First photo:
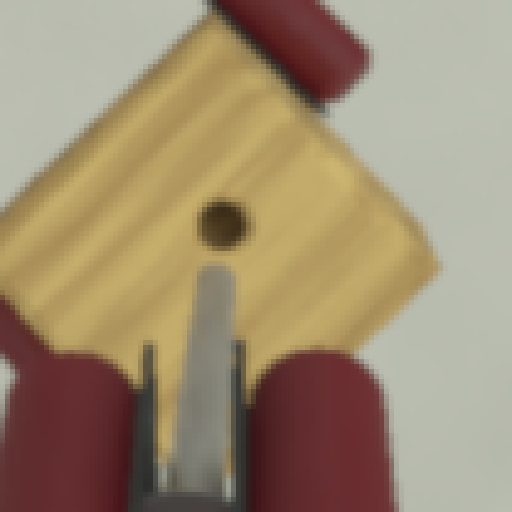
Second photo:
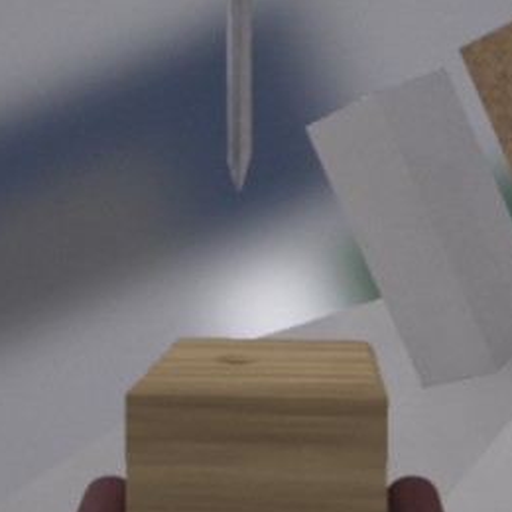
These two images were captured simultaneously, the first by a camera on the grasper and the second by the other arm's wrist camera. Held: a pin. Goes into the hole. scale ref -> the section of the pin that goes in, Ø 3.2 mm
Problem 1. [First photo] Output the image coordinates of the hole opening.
(221, 227)
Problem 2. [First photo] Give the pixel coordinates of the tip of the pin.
(217, 271)
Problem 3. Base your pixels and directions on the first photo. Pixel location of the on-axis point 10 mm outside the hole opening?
(219, 245)
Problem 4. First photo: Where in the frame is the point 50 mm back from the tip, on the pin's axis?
(201, 426)
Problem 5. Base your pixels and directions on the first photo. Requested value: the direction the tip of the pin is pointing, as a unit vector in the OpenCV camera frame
[0.00, 0.05, 1.00]
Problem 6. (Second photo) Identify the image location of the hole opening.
(237, 359)
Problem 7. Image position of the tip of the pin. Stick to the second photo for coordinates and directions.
(238, 192)
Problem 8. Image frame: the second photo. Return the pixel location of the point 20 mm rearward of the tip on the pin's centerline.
(239, 37)
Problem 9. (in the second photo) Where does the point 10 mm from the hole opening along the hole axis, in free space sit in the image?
(237, 284)
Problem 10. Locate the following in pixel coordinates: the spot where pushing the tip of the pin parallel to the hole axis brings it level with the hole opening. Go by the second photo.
(237, 359)
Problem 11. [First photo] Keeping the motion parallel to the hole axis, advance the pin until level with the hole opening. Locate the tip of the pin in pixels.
(221, 227)
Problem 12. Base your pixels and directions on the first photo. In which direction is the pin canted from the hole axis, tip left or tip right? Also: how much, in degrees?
0°
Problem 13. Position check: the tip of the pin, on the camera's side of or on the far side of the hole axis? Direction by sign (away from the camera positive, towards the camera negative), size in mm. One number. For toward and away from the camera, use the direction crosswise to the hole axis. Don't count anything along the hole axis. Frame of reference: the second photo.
0
